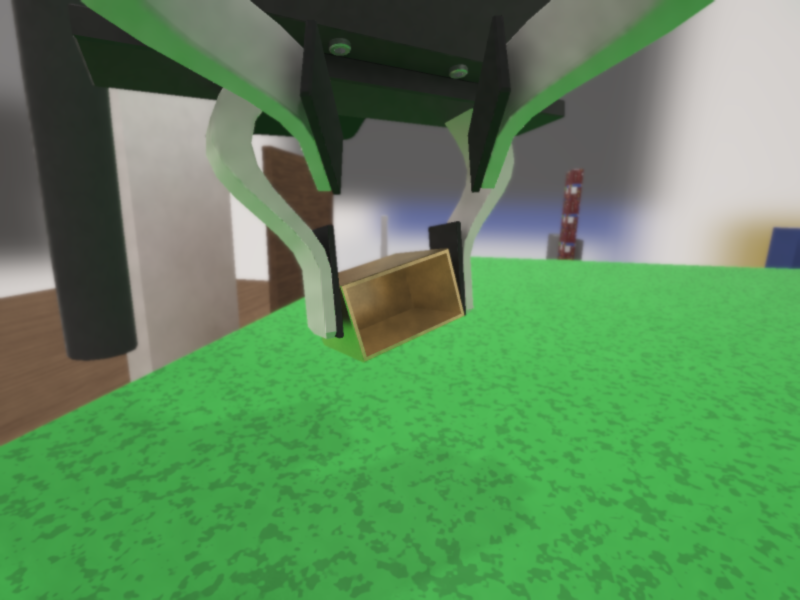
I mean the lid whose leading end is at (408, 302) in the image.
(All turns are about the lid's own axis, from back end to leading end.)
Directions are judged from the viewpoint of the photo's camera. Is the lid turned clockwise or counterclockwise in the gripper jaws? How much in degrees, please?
counterclockwise, 12.5°
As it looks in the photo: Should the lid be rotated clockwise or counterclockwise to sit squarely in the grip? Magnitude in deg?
clockwise, 12.5°
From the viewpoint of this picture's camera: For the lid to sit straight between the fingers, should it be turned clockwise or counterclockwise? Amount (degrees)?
clockwise, 12.5°
